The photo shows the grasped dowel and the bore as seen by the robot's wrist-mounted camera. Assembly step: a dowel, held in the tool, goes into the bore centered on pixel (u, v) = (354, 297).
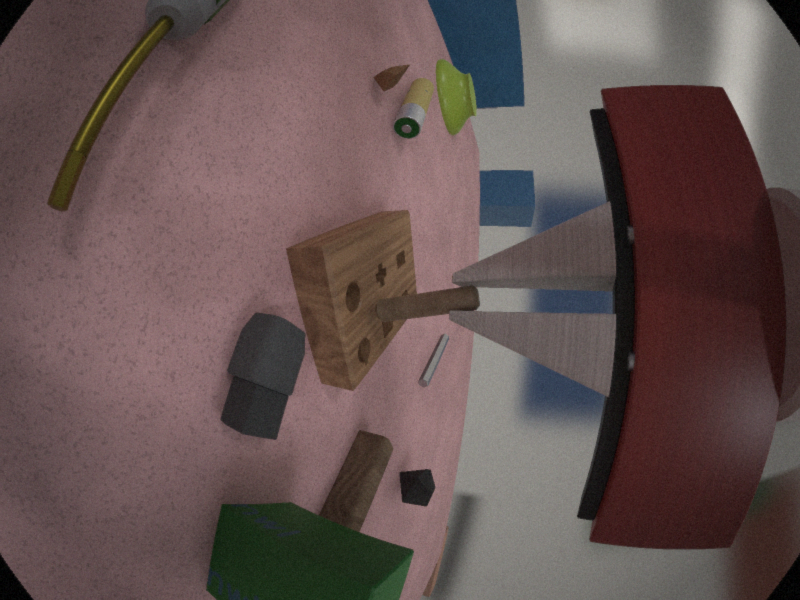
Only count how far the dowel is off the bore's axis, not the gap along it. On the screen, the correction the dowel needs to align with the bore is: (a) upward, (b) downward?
(a) upward
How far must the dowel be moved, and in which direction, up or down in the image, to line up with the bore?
4.6 mm up
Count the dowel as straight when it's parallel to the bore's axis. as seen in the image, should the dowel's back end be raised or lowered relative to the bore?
it should be lowered.
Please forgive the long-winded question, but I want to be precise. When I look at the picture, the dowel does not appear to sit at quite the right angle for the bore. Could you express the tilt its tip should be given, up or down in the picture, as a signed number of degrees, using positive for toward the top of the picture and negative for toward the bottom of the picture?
+11.2°
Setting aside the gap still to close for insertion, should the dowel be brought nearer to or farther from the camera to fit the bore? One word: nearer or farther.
nearer
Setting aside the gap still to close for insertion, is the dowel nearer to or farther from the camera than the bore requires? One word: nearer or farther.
farther
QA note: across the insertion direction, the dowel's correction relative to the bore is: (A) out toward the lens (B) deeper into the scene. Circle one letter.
A
